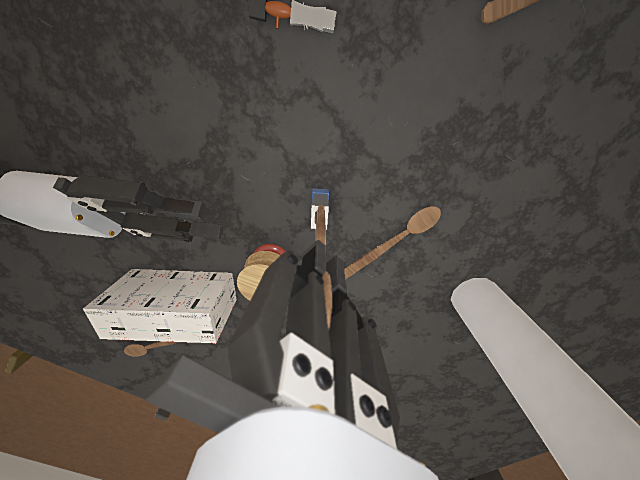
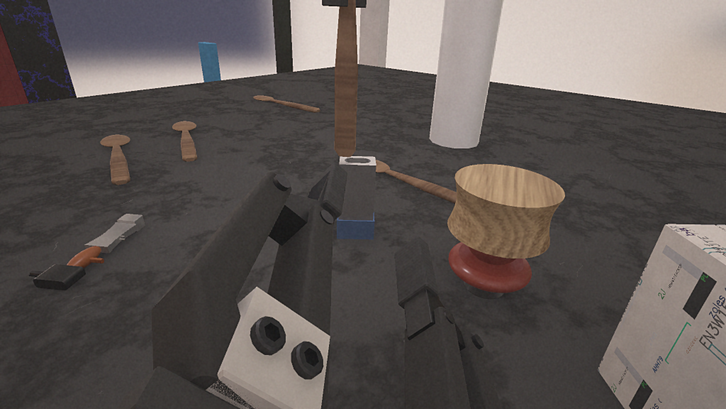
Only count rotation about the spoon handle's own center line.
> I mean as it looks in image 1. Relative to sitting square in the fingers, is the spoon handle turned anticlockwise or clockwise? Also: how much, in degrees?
anticlockwise, 31.8°

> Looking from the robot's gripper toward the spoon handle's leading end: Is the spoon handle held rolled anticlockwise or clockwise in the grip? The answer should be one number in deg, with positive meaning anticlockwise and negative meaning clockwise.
31.8

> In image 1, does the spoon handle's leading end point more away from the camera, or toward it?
away
